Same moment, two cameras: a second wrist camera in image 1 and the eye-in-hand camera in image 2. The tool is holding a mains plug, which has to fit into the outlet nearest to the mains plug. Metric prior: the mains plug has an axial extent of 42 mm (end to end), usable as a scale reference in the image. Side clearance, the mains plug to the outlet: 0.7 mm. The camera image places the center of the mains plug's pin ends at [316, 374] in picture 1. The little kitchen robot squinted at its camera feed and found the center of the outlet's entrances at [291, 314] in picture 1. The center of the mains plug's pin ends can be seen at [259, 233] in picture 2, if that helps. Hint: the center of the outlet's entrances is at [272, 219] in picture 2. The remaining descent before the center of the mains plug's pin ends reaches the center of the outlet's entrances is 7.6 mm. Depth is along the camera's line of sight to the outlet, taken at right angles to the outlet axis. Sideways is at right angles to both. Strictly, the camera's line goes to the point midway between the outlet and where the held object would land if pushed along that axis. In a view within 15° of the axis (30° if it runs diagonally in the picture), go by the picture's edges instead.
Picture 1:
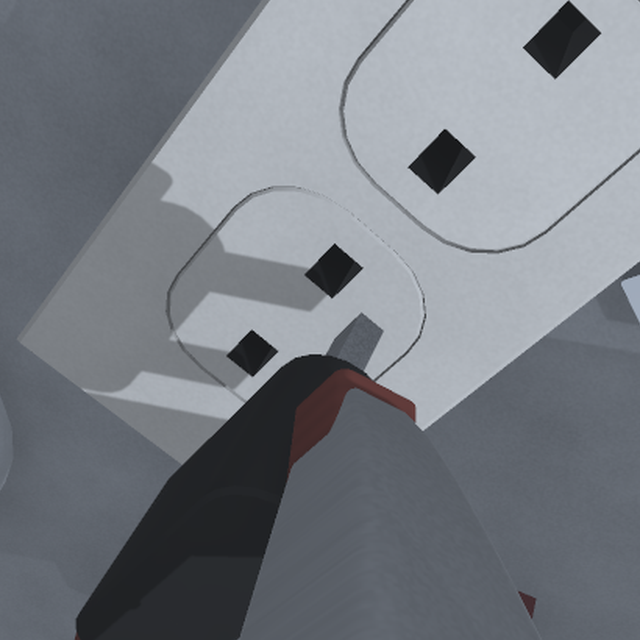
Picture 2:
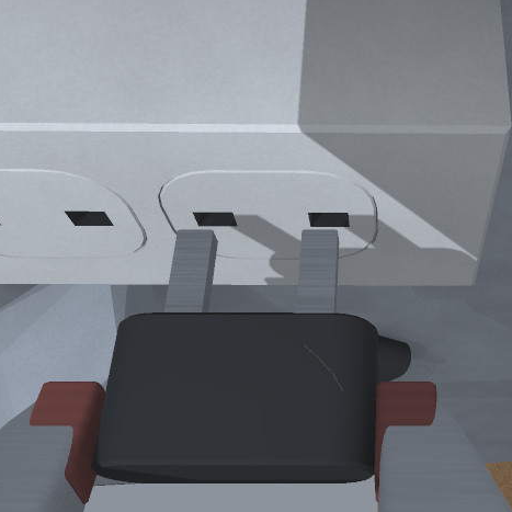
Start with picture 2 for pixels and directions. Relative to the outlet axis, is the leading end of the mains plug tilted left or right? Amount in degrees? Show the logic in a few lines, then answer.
Leading end at [259, 233]
30 mm back along its center line: [243, 395]
If it were straight, that would be at [243, 395]
The difference has a component of 0.0 px left
At about 6.37 px/mm, that's 0.0 / 6.37 = 0.0 mm
Its back end leans asin(0.0 / 30) = 0° that way
Answer: 0°
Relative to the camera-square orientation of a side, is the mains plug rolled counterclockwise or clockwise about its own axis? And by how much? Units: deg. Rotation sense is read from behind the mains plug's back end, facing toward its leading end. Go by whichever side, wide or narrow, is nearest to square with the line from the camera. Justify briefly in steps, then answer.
Across its leading end, its midline runs from [180, 233] to [338, 233]
Square to the camera, that would run from [178, 224] to [337, 242]
So it's rolled about 13° counterclockwise
Answer: Counterclockwise, 13°
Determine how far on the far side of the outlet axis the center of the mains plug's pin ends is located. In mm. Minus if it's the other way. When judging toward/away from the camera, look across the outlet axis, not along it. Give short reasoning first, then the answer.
Picture 2: leading end at [259, 233], outlet at [272, 219]
Picture 1: leading end at [316, 374], outlet at [291, 314]
Let g be the gap along the axis, d the offset away from picture 2's camera, and s the offset to the right in picture 2
s ≈ -2.0 mm
In picture 2 it looks 2.7 mm out along the axis: 0.86 g + 0.51 d = 2.7
In picture 1 it looks 7.6 mm across the axis (right is positive): -0.94 d - 0.35 s = 7.6
Solving: g = 7.5 mm, d = -7.3 mm
Answer: -7.3
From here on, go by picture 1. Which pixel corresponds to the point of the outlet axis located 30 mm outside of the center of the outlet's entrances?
[207, 443]
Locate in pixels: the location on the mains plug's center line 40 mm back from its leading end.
[199, 583]
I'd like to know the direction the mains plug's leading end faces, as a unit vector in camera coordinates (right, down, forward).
[0.23, -0.56, 0.80]
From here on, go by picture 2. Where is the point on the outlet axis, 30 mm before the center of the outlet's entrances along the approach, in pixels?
[258, 366]
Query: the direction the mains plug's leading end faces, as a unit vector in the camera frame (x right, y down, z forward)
[0.00, -0.89, 0.46]
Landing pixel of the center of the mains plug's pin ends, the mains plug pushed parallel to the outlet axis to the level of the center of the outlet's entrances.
[263, 197]
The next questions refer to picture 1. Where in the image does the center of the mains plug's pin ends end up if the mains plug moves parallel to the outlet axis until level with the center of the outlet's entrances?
[332, 344]
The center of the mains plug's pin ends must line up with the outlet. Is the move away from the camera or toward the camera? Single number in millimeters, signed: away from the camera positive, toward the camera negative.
-1.0
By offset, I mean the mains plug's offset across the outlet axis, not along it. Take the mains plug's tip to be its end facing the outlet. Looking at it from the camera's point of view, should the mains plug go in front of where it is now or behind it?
front
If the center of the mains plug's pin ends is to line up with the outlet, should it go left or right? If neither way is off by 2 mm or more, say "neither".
Left
